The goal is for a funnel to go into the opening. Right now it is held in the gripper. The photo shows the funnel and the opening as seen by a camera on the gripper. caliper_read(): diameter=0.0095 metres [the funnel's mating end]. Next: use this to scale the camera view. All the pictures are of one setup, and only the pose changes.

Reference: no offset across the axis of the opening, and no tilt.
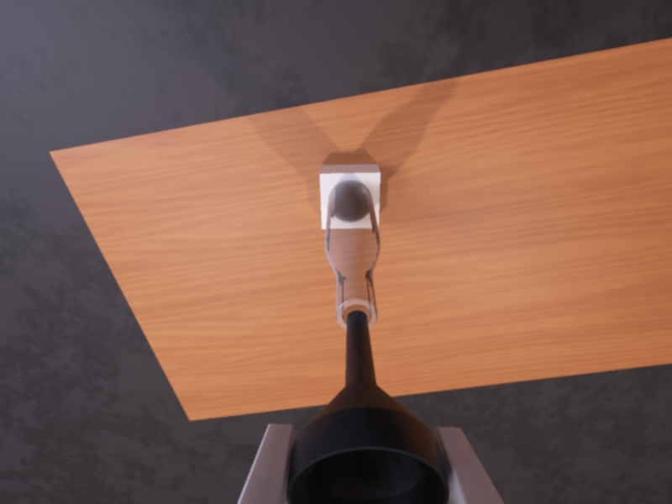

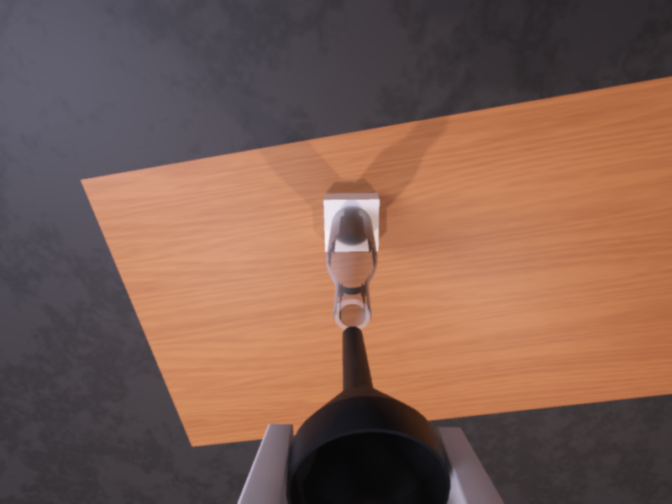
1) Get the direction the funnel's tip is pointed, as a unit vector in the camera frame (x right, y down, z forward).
[-0.03, -0.36, 0.93]

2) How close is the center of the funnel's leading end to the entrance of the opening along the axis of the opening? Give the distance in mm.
13.9 mm

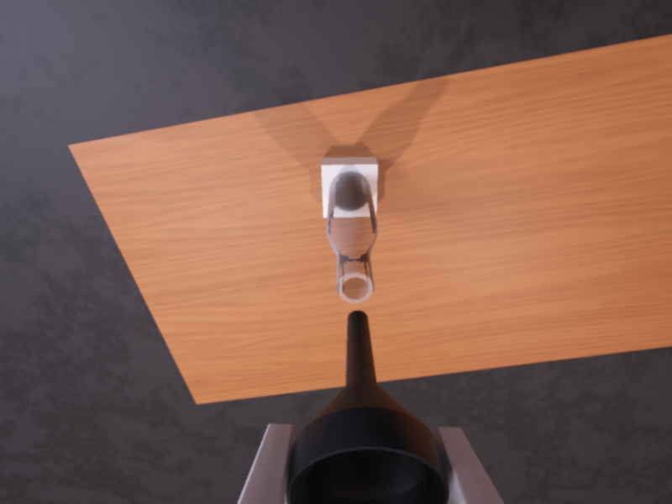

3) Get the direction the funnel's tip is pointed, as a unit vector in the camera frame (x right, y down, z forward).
[0.01, -0.49, 0.87]

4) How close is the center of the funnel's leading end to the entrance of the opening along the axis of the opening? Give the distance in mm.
20.9 mm

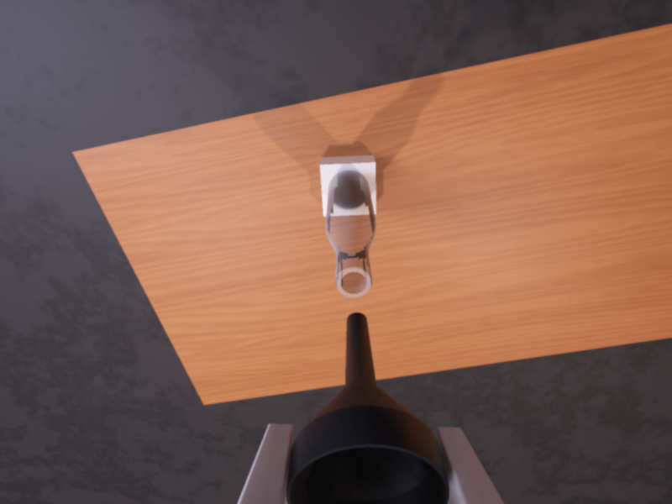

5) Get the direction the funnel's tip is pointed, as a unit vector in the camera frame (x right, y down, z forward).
[0.00, -0.48, 0.88]

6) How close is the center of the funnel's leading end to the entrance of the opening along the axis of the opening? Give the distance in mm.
24.9 mm

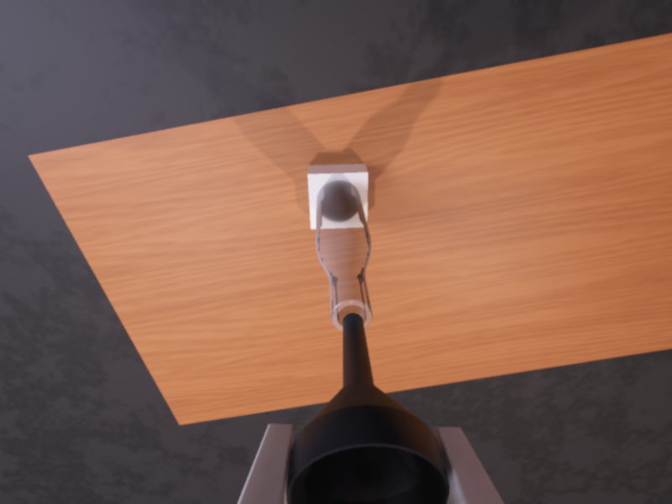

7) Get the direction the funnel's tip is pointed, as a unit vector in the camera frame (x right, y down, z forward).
[-0.02, -0.47, 0.88]

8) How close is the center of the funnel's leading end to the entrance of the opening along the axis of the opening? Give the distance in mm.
2.2 mm

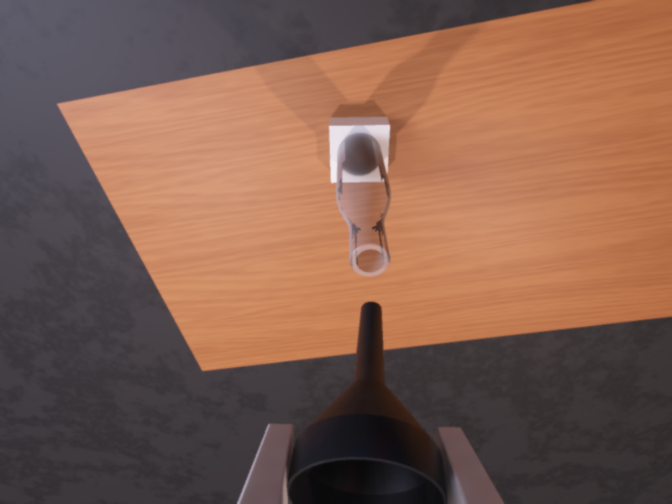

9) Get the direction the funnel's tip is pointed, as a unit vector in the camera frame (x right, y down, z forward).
[0.09, -0.57, 0.82]

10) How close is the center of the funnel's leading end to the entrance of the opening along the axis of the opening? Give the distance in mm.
18.3 mm

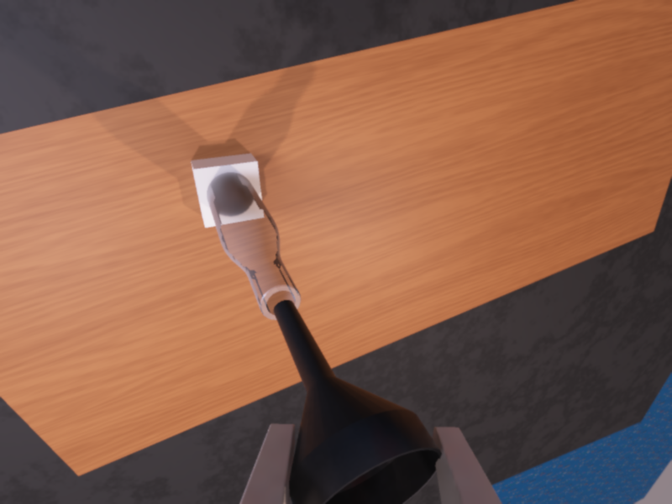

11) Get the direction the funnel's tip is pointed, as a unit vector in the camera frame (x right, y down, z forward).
[-0.42, -0.59, 0.69]

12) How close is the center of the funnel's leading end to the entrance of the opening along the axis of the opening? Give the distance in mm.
8.6 mm

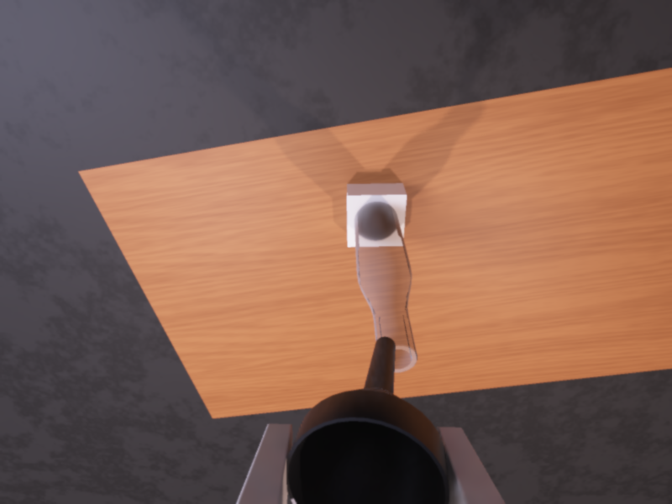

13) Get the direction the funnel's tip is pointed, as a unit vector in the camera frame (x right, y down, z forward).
[0.18, -0.28, 0.94]

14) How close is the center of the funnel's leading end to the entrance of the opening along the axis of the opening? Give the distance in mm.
1.4 mm
